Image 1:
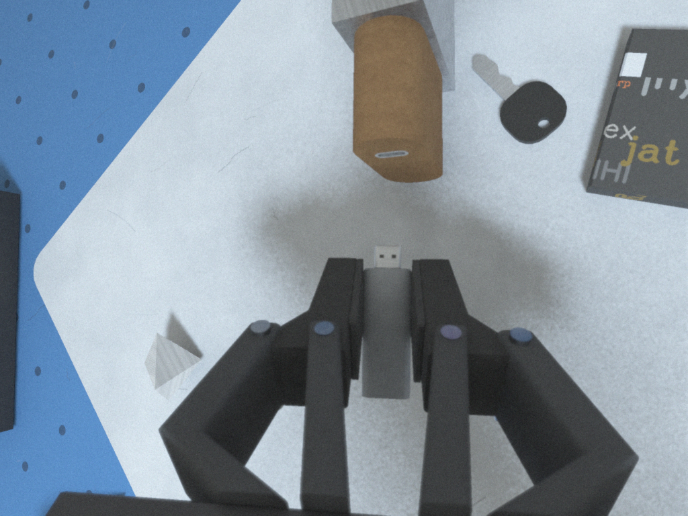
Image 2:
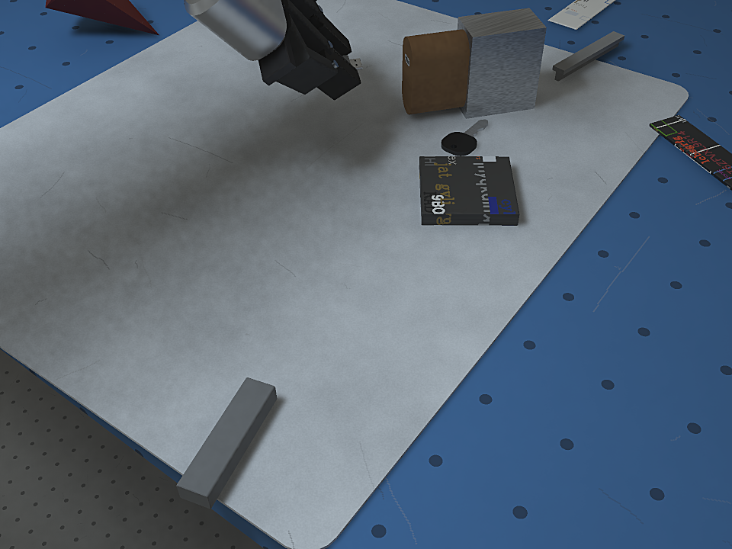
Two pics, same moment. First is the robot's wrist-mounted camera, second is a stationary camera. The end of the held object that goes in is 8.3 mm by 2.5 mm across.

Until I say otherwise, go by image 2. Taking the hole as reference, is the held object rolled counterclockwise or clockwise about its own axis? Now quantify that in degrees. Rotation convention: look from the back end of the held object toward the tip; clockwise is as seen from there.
clockwise, 17°
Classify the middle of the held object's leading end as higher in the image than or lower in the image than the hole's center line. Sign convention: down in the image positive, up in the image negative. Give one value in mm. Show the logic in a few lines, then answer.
Tip at (361, 63), hole at (407, 60)
Gap along the axis ≈ 29.3 mm
Pushed straight in, it lands at (407, 57)
Its miss has a component of 2.8 px up in the image
Scale that way ≈ 1.67 px/mm
Offset = 2.8 / 1.67 = 1.7 mm
Answer: -1.7
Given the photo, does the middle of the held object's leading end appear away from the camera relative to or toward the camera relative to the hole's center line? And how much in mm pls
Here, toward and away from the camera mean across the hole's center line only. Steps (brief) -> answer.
Image 2: tip at (361, 63), hole at (407, 60)
Image 1: tip at (387, 245), hole at (391, 154)
Let g be the gap along the axis, d the offset away from image 2's camera, and s the offset downward in image 2
s ≈ -1.7 mm
In image 2 it looks 28.3 mm out along the axis: 0.97 g + 0.25 d = 28.3
In image 1 it looks -1.0 mm across the axis (right is positive): -0.69 d + 0.73 s = -1.0
Solving: g = 29.3 mm, d = -0.3 mm
Answer: toward, 0.3 mm
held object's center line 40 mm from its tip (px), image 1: (385, 377)
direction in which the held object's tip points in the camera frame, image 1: [0.02, -1.00, 0.07]
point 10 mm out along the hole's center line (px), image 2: (391, 62)
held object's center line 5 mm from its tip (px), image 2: (353, 64)
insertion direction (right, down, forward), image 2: [0.97, -0.17, 0.16]
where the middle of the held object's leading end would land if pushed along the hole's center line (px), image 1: (388, 152)
